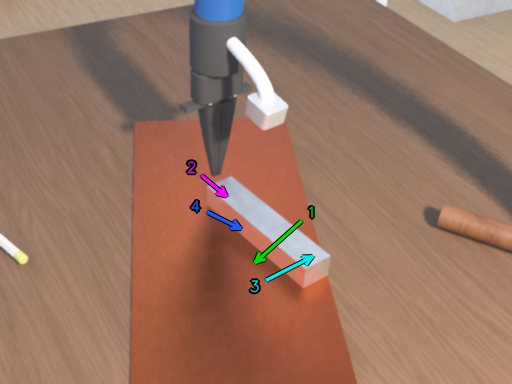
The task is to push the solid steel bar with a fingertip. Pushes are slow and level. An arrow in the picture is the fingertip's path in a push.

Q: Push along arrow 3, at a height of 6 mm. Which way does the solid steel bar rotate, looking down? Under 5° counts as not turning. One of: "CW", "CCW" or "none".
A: CCW
